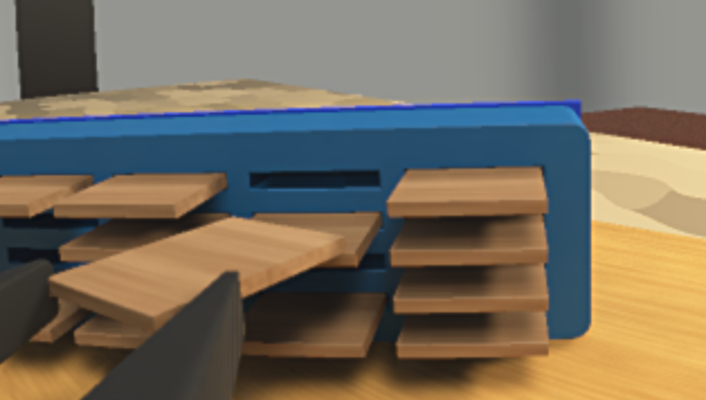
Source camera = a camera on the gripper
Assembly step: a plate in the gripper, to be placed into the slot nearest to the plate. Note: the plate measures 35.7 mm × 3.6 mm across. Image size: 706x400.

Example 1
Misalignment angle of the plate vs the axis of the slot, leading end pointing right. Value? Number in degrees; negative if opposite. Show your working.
Leading end at (286,233)
50 mm back along its center line: (122,294)
If it were straight, that would be at (212,307)
The difference has a component of 100.7 px left
At about 4.78 px/mm, that's 100.7 / 4.78 = 21.1 mm
Its tail end leans asin(21.1 / 50) = 25° that way, so its leading end points right
So: 25
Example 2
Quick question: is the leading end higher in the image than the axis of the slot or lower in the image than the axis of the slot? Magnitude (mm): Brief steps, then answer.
Leading end at (286,233), slot at (312,180)
Gap along the axis ≈ 28.6 mm
Pushed straight in, it lands at (315,205)
Its miss has a component of 24.5 px down in the image
Scale that way ≈ 3.6 px/mm
Offset = 24.5 / 3.6 = 6.8 mm
So: Lower, 6.8 mm
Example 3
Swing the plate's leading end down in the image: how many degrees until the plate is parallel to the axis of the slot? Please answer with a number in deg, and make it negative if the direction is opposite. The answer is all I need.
1
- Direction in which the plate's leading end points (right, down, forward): [0.42, -0.15, 0.89]
